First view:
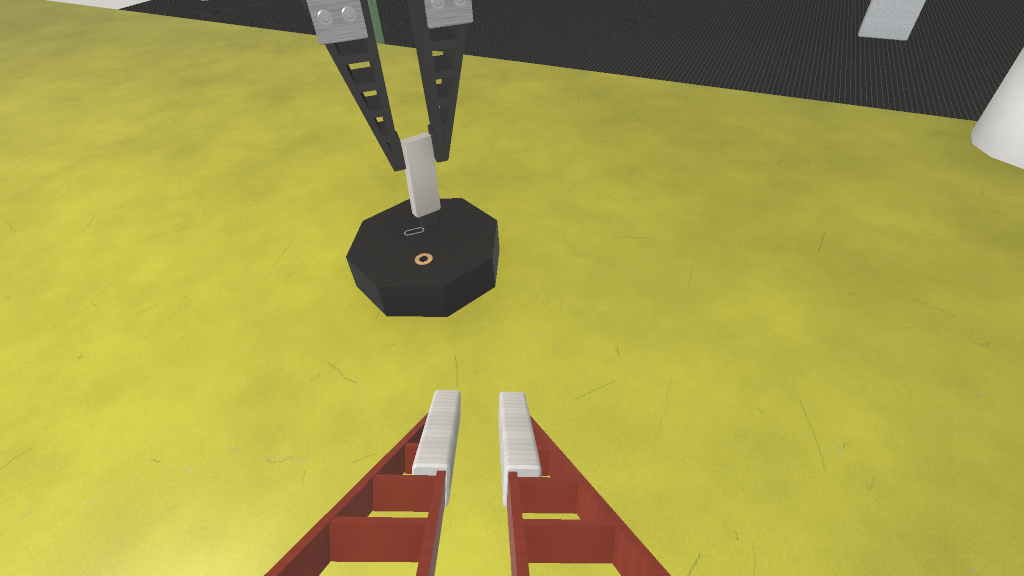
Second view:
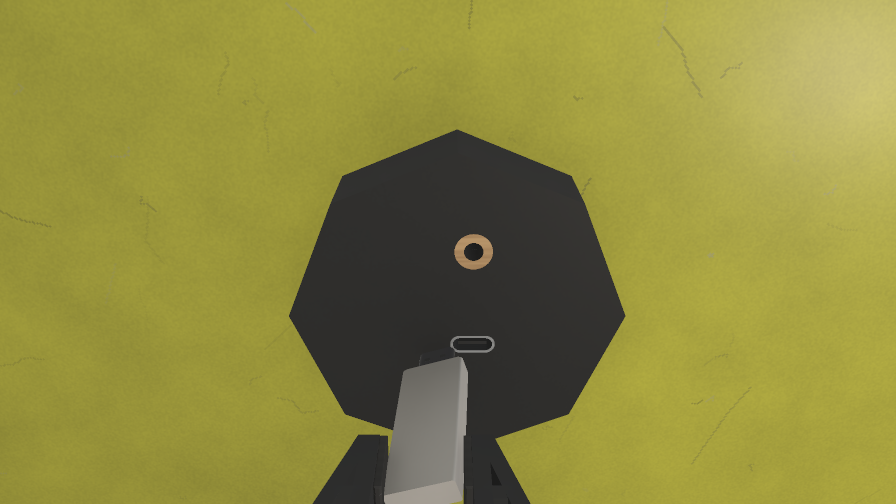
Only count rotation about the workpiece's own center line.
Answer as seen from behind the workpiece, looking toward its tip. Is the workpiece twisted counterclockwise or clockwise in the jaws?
counterclockwise

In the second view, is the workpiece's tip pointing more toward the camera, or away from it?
away

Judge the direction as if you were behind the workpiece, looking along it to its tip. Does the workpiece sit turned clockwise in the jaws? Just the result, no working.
no
